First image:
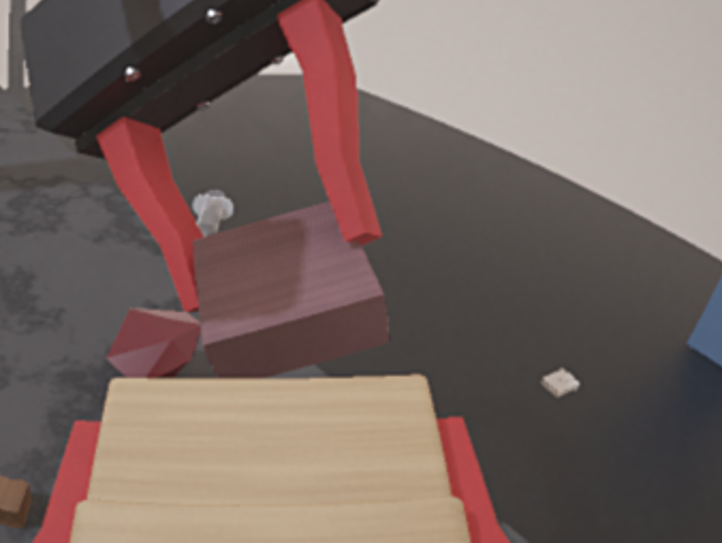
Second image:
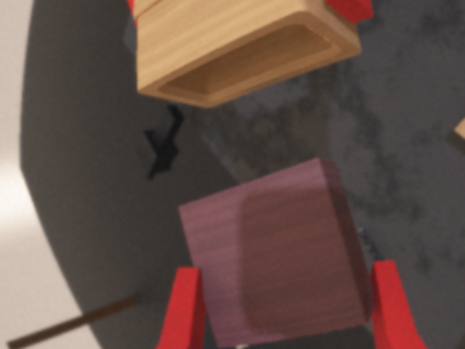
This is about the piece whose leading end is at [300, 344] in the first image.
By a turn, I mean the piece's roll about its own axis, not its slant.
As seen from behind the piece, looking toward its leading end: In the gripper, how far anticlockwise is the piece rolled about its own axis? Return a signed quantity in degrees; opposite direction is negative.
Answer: +22
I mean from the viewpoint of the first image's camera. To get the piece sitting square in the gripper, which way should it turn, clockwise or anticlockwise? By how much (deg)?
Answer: 22 degrees anticlockwise
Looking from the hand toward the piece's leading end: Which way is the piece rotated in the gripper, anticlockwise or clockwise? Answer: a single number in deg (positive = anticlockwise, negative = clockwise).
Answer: +22
